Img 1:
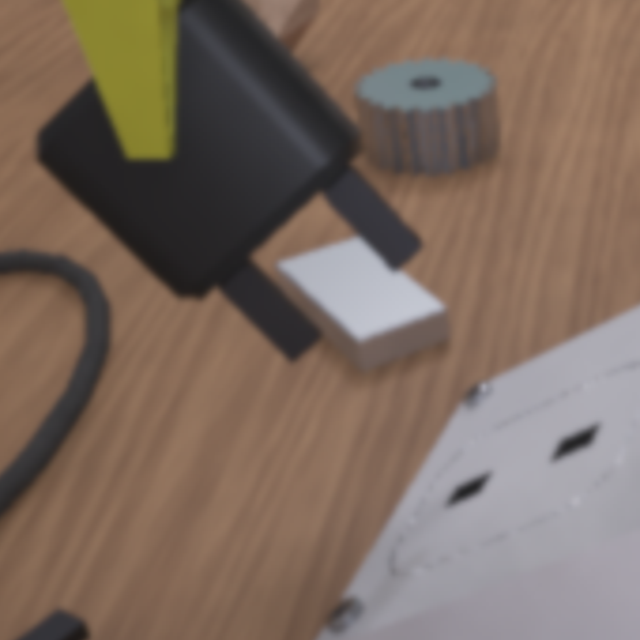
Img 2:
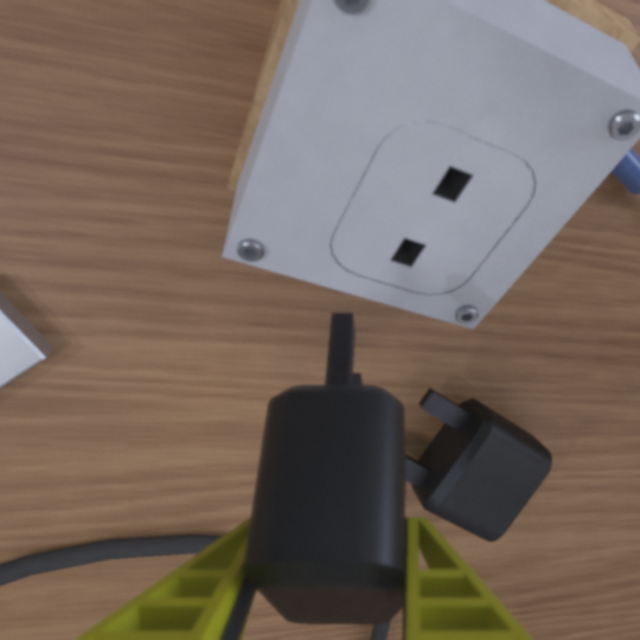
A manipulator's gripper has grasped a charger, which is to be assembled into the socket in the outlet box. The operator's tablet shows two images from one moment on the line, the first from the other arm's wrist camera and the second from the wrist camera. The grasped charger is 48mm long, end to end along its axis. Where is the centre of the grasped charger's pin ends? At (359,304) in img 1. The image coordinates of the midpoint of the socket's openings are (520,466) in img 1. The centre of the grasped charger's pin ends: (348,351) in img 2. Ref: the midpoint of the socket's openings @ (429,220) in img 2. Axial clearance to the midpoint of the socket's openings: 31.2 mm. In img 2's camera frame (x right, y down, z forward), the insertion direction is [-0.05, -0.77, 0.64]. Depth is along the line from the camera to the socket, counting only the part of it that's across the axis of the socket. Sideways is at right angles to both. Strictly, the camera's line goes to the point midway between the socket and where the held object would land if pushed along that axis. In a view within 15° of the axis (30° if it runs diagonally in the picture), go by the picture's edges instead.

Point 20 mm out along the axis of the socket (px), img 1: (438,368)
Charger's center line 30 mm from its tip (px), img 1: (217,157)
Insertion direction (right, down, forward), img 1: [0.57, 0.73, 0.38]
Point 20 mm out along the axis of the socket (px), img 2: (435,284)
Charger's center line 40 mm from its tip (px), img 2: (334,554)
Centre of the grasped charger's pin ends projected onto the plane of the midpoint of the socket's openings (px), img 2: (351,247)
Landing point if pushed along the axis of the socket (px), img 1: (479,448)

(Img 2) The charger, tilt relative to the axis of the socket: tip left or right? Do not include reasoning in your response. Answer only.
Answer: Right

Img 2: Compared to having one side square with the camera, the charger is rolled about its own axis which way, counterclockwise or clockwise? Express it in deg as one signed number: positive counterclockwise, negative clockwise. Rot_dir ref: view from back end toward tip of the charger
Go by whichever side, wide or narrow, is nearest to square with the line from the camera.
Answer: 7

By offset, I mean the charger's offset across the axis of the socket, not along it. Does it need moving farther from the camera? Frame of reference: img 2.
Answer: No.

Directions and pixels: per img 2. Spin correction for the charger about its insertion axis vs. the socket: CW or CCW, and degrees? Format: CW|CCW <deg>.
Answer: CW 26

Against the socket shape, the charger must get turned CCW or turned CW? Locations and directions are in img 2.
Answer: CW

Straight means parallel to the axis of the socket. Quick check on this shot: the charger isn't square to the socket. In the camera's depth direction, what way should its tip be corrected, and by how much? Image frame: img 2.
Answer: Away from the camera, 5°

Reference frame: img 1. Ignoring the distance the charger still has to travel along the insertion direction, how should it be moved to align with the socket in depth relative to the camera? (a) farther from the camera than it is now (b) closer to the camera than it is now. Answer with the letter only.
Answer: b

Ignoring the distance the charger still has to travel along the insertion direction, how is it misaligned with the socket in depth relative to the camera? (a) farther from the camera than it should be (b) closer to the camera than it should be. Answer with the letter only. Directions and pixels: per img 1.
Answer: a
